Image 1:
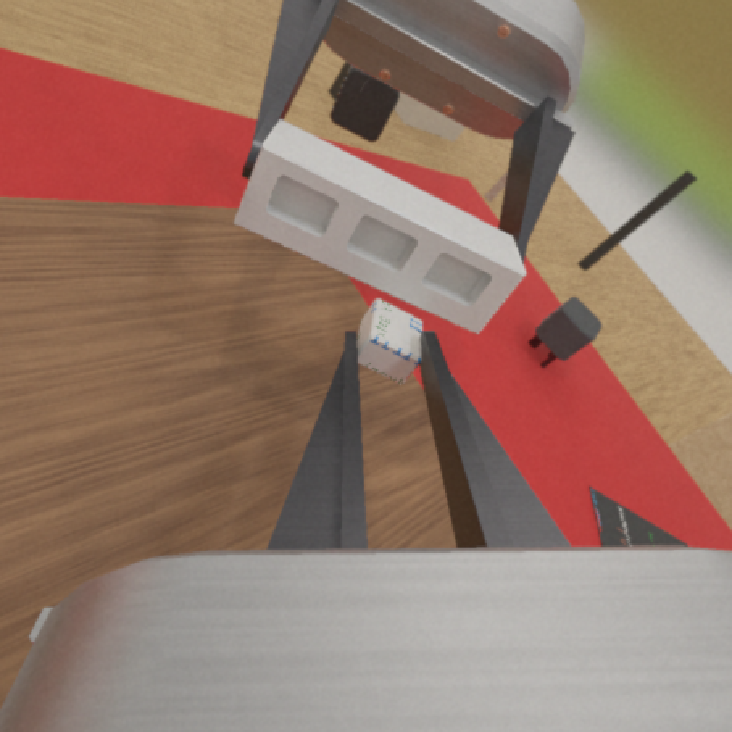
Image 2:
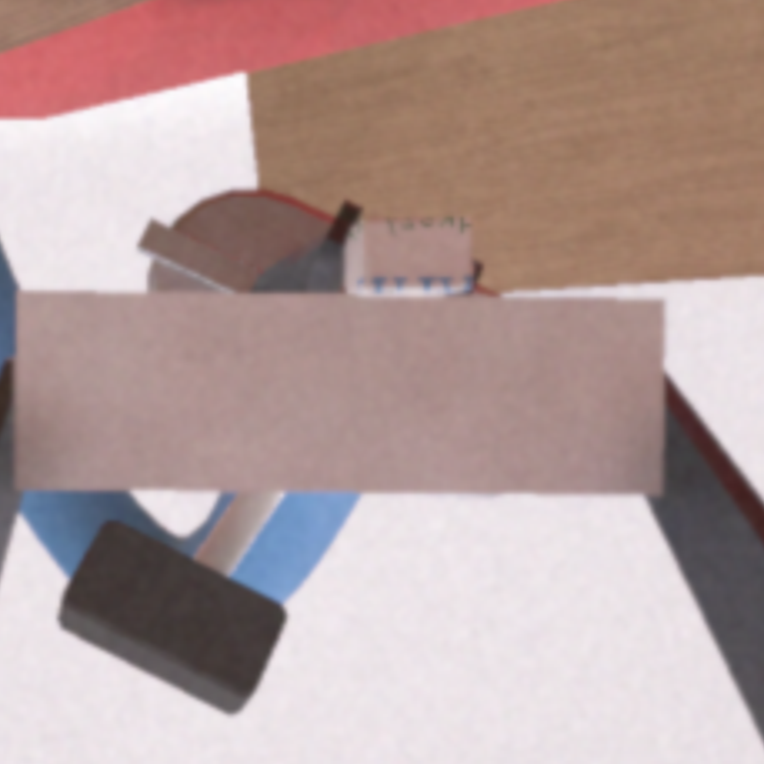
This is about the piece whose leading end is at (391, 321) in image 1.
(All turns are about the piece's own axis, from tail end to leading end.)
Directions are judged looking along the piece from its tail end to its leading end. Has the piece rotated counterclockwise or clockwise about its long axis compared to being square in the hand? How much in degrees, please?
clockwise, 27.2°
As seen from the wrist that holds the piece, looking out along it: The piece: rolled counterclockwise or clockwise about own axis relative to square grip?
clockwise
